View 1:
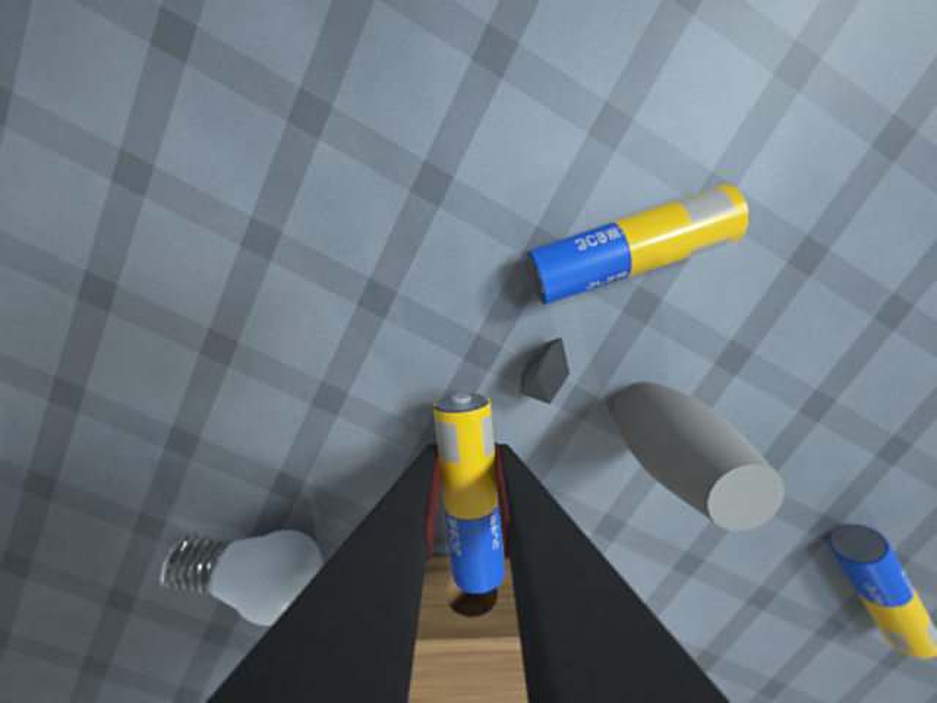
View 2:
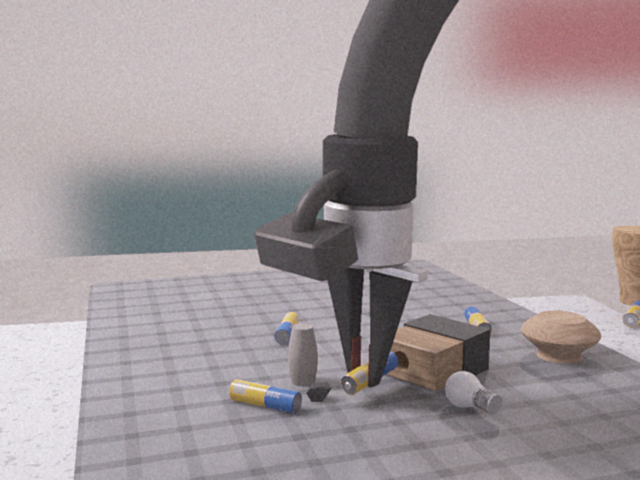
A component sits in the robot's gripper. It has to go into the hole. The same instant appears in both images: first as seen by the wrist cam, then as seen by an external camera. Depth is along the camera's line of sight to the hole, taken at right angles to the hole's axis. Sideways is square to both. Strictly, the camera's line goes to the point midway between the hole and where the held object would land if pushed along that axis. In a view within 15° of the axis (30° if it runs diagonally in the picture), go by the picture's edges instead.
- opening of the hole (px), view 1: (471, 592)
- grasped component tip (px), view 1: (478, 573)
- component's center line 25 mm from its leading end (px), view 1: (470, 491)
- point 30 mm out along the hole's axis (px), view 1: (471, 503)
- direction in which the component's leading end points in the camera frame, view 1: [0.09, 0.98, 0.19]
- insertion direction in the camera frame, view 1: [0.00, 0.97, 0.26]
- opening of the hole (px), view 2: (400, 361)
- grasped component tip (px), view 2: (390, 360)
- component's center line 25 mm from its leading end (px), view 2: (370, 372)
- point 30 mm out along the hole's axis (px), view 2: (374, 372)
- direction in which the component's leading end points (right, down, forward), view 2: [0.64, -0.22, 0.74]
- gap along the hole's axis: 10.0 mm
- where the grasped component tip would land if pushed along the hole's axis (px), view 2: (398, 356)
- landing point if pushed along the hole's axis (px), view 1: (478, 601)

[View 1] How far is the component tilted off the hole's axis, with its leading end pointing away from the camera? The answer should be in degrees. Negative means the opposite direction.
-3.8

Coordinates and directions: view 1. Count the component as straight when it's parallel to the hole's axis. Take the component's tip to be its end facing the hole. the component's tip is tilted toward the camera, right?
yes

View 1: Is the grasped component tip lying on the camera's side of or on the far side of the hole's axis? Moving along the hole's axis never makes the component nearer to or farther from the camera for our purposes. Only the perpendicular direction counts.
camera's side

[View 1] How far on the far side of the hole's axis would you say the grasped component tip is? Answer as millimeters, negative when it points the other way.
-3.0

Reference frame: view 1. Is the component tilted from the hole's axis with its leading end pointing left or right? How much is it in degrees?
5.4° right

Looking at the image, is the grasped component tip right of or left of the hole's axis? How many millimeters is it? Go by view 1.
1.9 mm right

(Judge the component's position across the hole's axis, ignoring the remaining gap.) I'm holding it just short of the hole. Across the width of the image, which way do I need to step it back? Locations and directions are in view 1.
To the left.
